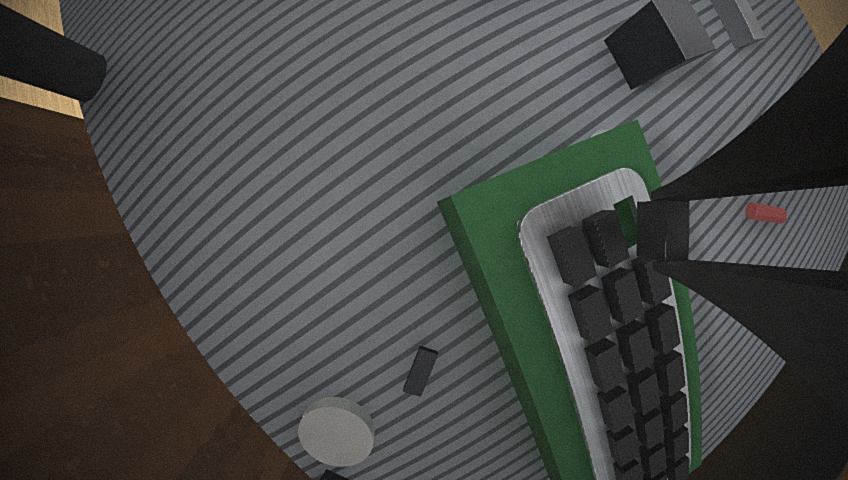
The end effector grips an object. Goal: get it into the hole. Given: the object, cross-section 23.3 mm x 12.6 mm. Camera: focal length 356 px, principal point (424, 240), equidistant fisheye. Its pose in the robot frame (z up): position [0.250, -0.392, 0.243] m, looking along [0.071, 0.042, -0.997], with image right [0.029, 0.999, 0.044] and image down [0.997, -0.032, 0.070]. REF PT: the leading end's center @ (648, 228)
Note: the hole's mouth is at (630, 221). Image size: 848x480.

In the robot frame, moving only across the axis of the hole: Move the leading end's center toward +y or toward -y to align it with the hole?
+y
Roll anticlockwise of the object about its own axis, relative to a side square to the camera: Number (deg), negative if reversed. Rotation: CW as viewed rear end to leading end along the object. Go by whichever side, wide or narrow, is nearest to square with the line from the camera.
3.8
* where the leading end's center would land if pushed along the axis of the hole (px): (621, 226)
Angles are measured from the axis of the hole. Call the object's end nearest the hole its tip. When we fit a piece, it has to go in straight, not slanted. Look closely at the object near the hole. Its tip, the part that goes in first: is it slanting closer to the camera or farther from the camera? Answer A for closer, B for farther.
B
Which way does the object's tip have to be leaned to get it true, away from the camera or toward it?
Toward
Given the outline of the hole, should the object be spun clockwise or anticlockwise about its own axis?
anticlockwise
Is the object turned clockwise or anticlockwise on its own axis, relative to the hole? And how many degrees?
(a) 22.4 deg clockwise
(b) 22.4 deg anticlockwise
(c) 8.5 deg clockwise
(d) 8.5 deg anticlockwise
a
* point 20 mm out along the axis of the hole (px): (654, 223)
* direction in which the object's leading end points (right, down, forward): [0.03, -0.07, 1.00]
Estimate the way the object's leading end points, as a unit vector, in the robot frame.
[0.00, 0.08, -1.00]
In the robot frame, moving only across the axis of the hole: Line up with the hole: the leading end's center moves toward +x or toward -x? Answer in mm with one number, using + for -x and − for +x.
2.3
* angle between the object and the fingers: 4.3 deg
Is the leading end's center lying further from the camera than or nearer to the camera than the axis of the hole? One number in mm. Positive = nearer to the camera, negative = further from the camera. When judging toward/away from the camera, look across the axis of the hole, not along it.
5.5
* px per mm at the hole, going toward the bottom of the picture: 2.0
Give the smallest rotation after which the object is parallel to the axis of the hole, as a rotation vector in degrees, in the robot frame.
[-4, 0, 0]
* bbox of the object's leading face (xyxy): [636, 201, 658, 255]
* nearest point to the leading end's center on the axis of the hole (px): (657, 223)
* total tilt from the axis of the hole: 4.3 deg
